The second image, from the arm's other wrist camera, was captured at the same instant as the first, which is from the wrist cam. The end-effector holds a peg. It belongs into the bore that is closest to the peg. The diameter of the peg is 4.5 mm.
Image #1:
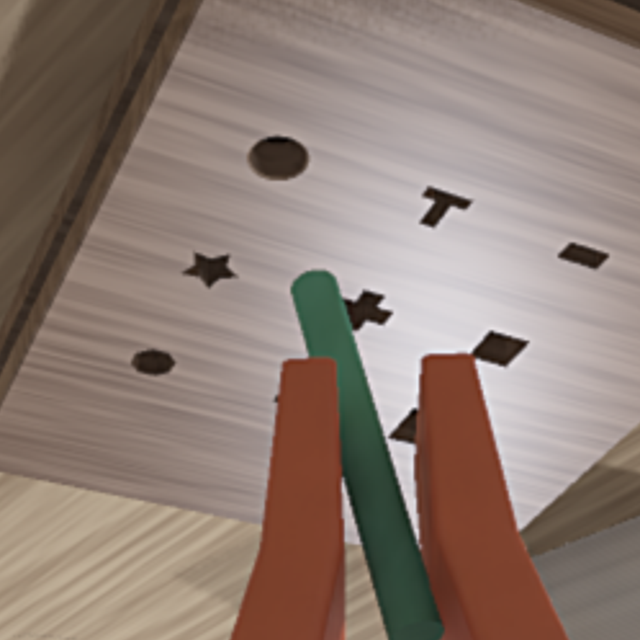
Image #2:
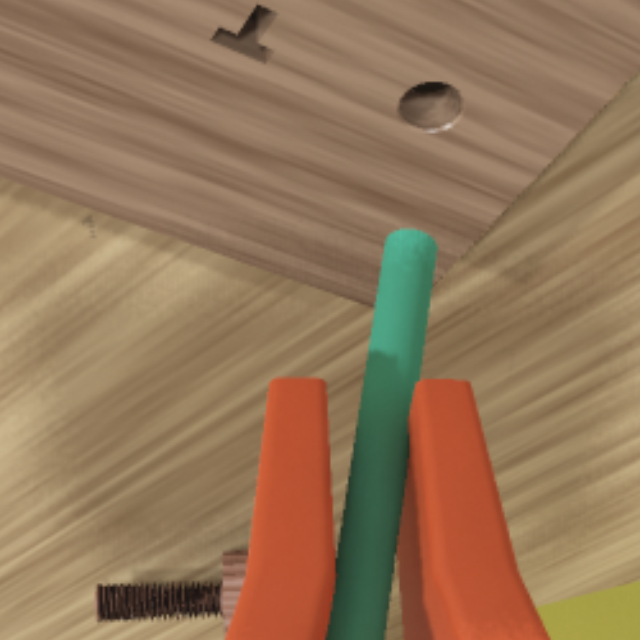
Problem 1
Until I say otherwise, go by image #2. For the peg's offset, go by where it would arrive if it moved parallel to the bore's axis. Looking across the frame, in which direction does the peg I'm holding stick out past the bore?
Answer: To the left.
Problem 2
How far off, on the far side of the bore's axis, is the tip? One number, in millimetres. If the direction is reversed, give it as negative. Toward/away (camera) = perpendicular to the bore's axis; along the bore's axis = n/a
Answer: -0.5
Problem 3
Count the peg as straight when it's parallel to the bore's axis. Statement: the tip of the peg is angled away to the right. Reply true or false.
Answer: true
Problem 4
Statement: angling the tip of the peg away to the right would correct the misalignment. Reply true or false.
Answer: false
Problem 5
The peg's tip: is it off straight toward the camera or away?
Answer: Toward, by 3.2°.
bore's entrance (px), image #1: (278, 158)
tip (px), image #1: (314, 286)
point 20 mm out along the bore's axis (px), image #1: (282, 318)
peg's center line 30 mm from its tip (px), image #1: (389, 544)
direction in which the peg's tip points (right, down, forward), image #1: [-0.24, -0.78, 0.58]
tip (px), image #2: (411, 245)
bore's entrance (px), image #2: (431, 107)
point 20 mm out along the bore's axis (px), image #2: (450, 276)
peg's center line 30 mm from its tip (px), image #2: (365, 560)
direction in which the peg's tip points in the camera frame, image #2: [0.12, -0.88, 0.46]
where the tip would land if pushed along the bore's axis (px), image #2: (398, 107)
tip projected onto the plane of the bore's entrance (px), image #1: (308, 157)
